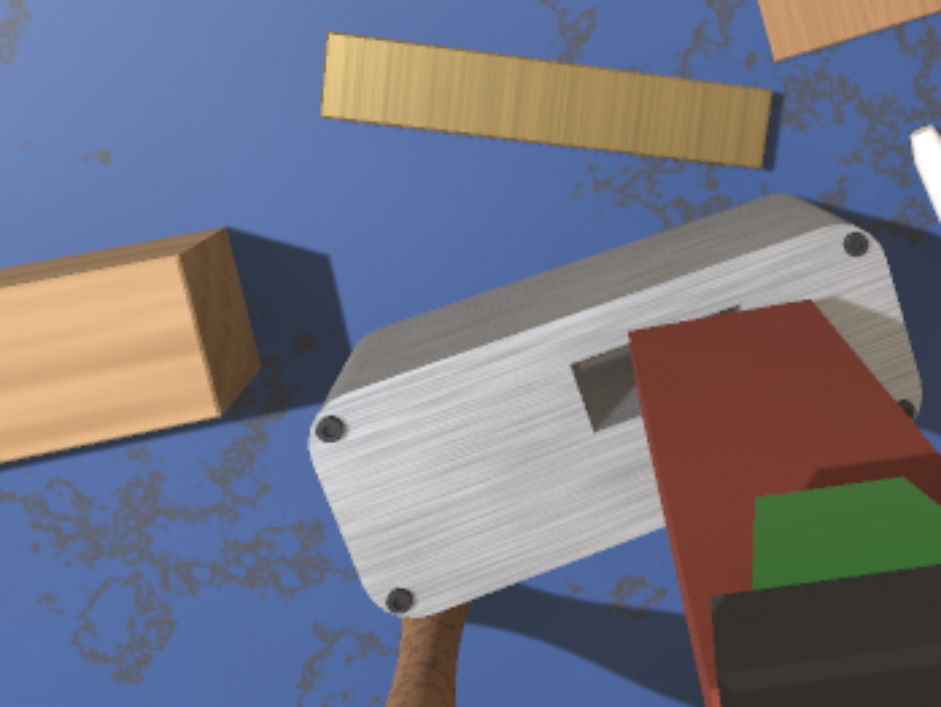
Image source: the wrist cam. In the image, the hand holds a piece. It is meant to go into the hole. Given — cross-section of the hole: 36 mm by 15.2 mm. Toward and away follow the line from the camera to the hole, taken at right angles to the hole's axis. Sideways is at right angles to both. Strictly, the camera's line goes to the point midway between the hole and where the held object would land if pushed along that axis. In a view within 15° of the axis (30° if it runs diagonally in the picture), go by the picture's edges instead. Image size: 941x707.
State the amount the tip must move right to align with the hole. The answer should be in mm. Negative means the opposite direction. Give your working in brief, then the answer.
Tip at [724, 349], hole at [666, 368]
Gap along the axis ≈ 9.4 mm
Pushed straight in, it lands at [715, 336]
Its miss has a component of 57.8 px right
Scale that way ≈ 4.97 px/mm
Offset = 57.8 / 4.97 = 11.6 mm
Answer: -11.6
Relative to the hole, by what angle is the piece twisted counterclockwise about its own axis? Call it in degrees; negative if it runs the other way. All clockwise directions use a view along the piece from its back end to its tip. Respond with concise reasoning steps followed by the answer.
Across its tip, its midline runs from [639, 364] to [807, 333]
Matched to the hole, that would run from [642, 376] to [804, 321]
So it's rolled about 9° clockwise
Answer: -9
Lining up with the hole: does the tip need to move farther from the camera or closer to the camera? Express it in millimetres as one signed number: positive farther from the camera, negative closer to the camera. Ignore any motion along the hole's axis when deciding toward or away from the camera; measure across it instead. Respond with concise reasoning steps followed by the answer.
Tip at [724, 349], hole at [666, 368]
Gap along the axis ≈ 9.4 mm
Pushed straight in, it lands at [715, 336]
Its miss has a component of 2.7 px closer to the camera
Scale that way ≈ 4.72 px/mm
Offset = 2.7 / 4.72 = 0.6 mm
Answer: 0.6
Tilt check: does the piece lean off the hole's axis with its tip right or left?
Right
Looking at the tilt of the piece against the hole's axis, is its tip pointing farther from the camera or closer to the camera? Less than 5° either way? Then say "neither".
neither
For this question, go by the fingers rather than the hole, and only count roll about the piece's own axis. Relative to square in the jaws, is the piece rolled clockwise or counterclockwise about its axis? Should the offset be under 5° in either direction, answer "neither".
neither
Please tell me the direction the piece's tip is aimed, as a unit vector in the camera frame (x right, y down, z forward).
[-0.15, -0.21, 0.97]
